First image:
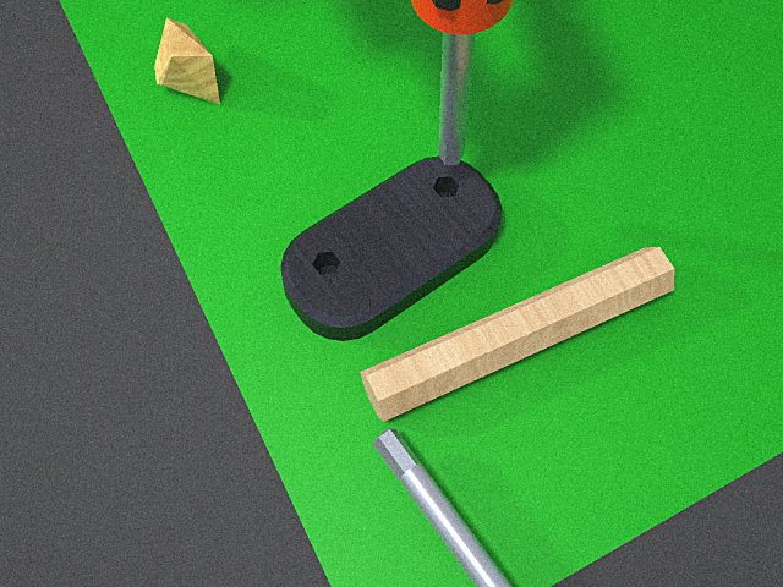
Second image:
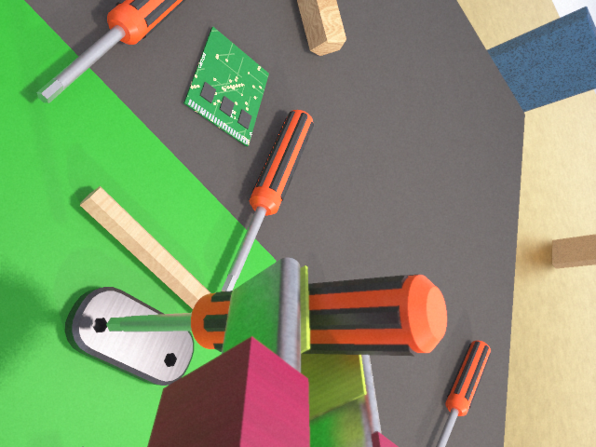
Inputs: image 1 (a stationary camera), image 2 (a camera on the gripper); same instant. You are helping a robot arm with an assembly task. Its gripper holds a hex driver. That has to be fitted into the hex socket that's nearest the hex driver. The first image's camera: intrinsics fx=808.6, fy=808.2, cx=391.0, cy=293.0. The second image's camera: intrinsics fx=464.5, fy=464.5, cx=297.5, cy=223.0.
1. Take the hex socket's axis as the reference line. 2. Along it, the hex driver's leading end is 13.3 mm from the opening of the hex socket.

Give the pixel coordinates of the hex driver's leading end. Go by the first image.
(451, 155)
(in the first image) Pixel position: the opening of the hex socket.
(446, 186)
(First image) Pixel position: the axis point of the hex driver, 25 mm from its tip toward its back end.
(454, 99)
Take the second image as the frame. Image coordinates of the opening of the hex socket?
(100, 325)
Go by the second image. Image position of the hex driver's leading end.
(112, 324)
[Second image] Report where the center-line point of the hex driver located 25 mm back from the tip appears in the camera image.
(150, 323)
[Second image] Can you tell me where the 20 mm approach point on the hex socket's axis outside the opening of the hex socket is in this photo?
(120, 323)
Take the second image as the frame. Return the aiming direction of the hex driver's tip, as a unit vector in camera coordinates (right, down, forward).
[-0.79, 0.15, 0.60]
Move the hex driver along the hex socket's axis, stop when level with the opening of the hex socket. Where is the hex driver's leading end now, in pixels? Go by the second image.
(99, 325)
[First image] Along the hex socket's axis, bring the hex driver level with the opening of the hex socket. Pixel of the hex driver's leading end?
(446, 186)
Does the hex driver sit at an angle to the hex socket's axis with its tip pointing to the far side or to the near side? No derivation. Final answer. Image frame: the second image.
Near side
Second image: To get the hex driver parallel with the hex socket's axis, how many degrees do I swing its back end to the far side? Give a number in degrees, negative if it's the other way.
-8
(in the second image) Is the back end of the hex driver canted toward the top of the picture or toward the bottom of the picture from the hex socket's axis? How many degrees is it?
1° down
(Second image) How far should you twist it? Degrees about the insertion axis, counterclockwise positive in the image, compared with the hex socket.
+6
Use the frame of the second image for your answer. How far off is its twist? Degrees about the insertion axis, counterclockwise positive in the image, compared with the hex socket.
-6
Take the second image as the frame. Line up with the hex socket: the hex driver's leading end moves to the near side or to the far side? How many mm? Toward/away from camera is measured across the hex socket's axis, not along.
0.3 mm to the far side
